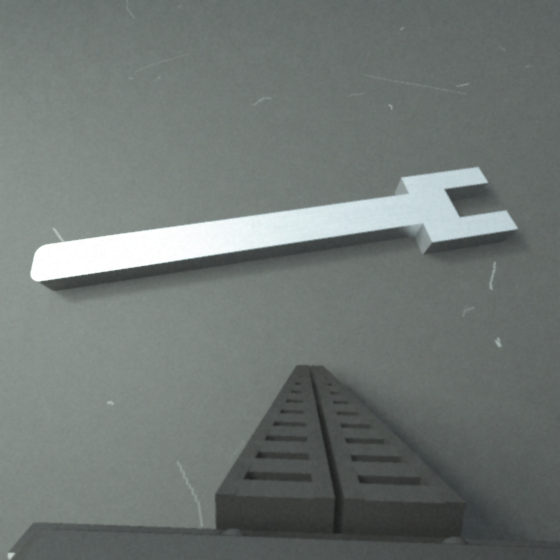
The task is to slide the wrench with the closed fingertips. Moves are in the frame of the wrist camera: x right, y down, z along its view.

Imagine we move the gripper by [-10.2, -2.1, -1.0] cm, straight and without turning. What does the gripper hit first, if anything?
Nothing
